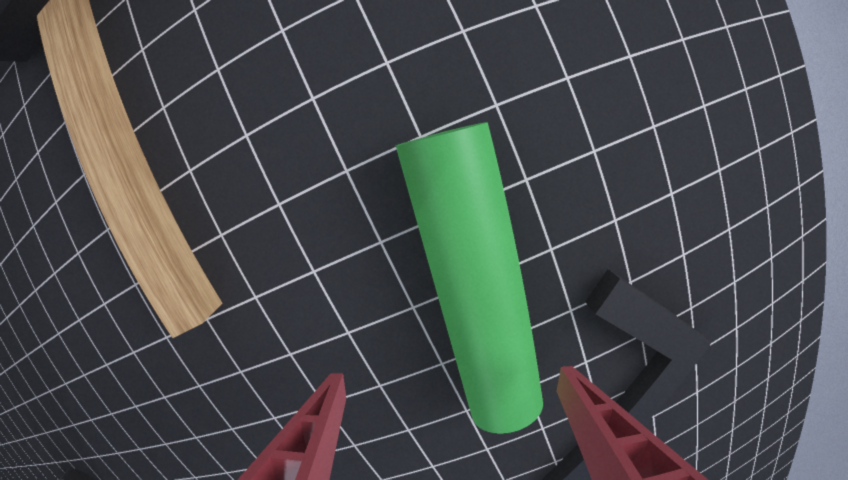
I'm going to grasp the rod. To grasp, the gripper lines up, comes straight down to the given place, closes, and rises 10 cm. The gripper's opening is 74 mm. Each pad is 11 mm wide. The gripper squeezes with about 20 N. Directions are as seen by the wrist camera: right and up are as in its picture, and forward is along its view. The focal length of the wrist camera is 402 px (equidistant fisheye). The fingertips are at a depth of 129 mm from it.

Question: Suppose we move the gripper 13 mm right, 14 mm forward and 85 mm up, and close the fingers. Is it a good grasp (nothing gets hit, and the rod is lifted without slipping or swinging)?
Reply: Yes.

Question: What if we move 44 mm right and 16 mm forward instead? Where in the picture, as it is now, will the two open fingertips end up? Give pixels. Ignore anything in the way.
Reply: (469, 372) and (642, 356)

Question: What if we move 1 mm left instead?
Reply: (341, 385) and (555, 379)

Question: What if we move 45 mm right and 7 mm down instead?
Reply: (476, 404) and (662, 383)

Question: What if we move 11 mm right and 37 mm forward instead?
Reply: (385, 356) and (554, 350)

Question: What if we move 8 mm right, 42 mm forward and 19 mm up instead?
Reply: (379, 310) and (547, 305)

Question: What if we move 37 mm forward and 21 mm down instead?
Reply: (362, 400) and (529, 395)
